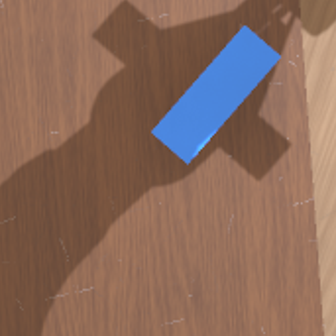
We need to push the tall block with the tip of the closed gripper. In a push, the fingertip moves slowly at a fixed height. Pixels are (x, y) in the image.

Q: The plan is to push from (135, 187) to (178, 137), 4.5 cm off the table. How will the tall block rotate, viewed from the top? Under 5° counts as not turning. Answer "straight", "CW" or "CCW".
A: straight
